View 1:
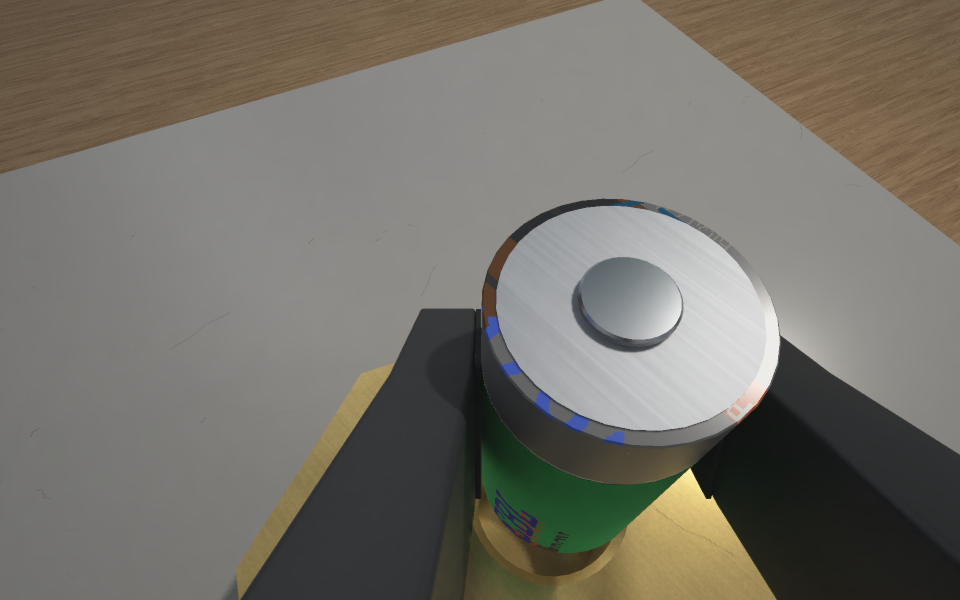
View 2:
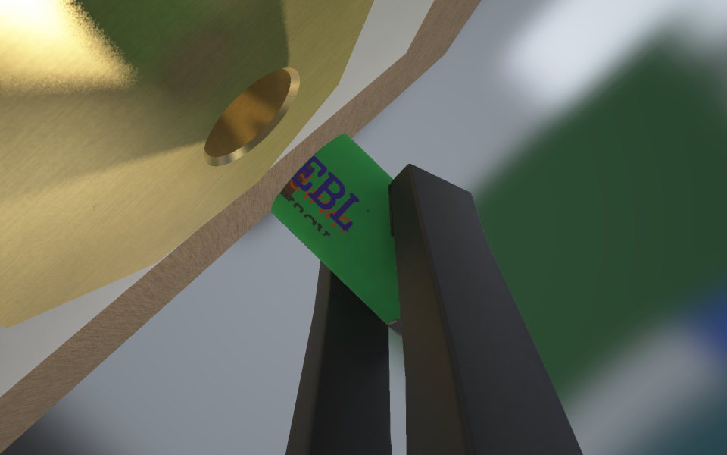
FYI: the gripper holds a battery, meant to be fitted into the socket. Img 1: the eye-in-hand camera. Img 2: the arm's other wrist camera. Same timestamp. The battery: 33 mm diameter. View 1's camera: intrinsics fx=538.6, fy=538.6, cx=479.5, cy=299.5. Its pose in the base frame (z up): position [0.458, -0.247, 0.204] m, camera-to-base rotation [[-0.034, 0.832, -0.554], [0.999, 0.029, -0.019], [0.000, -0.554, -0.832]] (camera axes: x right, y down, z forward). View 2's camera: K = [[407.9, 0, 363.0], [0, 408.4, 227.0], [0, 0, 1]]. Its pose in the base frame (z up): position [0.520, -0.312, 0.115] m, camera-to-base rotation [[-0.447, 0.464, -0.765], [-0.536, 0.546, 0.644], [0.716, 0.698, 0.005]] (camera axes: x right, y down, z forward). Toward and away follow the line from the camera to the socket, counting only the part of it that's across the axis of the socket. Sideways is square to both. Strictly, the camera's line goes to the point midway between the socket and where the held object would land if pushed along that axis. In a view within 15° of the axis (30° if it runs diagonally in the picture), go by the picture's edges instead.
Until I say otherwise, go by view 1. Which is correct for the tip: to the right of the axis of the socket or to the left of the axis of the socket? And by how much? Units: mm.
right, 0.1 mm
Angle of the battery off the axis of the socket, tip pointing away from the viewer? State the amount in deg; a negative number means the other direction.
0
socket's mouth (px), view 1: (548, 494)
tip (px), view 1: (560, 466)
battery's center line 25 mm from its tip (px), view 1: (579, 421)
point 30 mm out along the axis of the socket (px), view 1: (564, 456)
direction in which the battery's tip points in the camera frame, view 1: [0.00, 0.56, 0.83]
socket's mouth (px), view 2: (254, 119)
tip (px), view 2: (309, 173)
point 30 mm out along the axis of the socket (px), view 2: (324, 188)
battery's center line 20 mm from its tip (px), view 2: (356, 219)
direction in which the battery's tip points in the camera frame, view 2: [-0.72, -0.70, -0.01]
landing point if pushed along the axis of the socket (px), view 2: (254, 119)
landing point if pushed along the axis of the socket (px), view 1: (548, 494)
